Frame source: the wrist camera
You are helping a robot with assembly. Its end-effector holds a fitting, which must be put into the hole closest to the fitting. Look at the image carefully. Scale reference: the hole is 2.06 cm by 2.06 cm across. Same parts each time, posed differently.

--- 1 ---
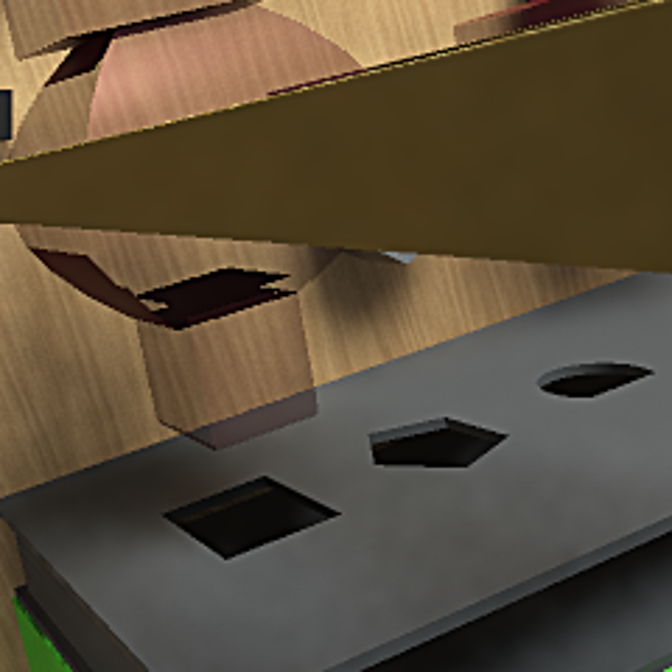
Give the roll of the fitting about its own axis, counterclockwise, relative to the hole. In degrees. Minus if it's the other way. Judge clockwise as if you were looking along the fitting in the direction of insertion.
0
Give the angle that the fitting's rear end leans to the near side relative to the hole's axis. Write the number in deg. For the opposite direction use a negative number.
0
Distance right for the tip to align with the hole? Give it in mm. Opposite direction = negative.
-1

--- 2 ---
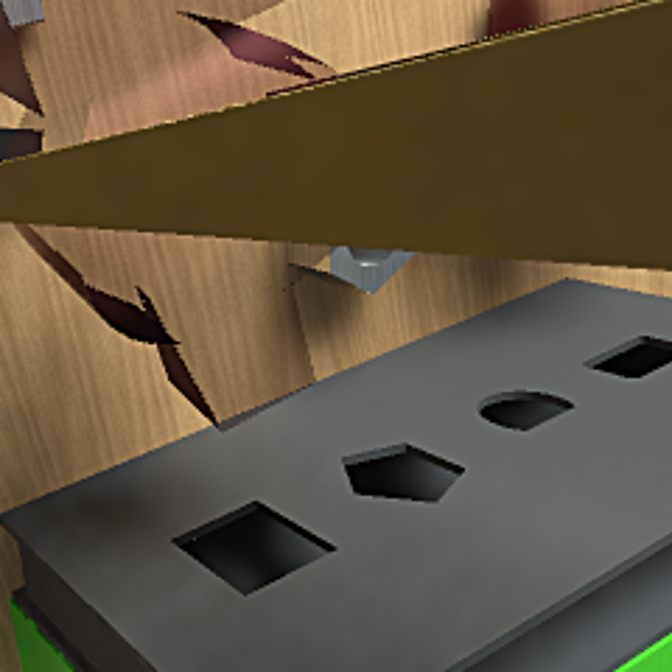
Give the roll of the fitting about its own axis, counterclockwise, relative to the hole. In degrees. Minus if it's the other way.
-11
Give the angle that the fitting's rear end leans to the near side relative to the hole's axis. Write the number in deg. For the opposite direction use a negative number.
13
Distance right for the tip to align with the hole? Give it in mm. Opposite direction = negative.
-1

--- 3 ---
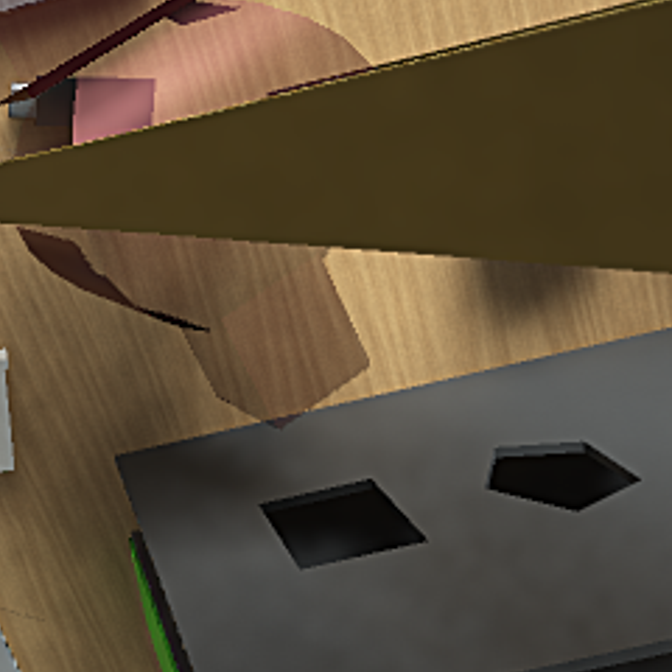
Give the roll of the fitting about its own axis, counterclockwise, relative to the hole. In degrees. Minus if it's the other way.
15
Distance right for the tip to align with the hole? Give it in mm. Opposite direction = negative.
4

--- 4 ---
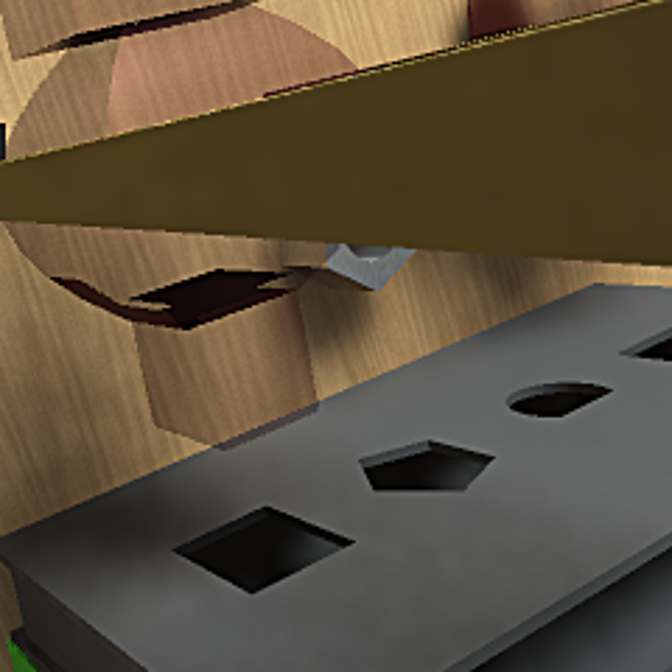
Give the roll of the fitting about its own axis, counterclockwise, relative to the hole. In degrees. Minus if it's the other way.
0
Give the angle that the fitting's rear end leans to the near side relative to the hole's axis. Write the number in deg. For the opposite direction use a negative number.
0
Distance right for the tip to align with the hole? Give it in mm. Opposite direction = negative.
0

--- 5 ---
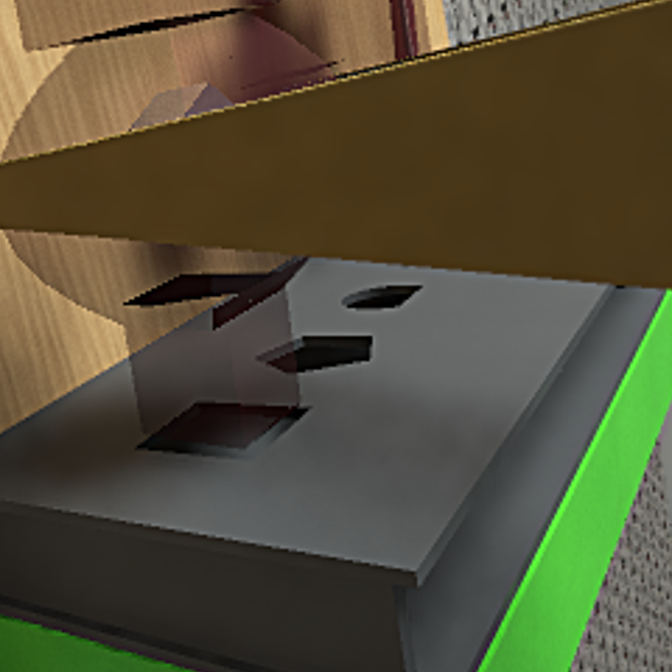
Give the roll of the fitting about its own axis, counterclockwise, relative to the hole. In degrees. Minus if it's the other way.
-2
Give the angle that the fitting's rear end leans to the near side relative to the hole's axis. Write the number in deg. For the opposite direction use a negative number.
1
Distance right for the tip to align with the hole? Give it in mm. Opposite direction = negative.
0
